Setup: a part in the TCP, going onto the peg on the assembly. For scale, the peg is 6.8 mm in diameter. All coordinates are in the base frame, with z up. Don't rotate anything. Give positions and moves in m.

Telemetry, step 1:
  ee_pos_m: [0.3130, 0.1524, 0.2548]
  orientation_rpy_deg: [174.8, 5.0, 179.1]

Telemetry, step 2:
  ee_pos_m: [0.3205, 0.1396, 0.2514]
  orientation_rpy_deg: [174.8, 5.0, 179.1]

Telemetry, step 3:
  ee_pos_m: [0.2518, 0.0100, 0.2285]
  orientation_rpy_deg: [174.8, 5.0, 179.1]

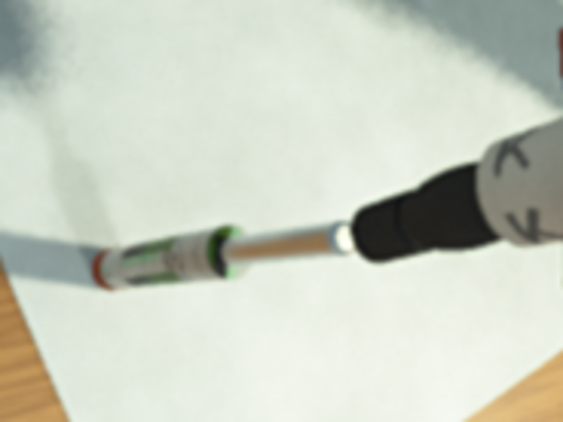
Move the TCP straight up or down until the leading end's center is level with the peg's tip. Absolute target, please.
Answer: [0.2518, 0.0100, 0.2209]
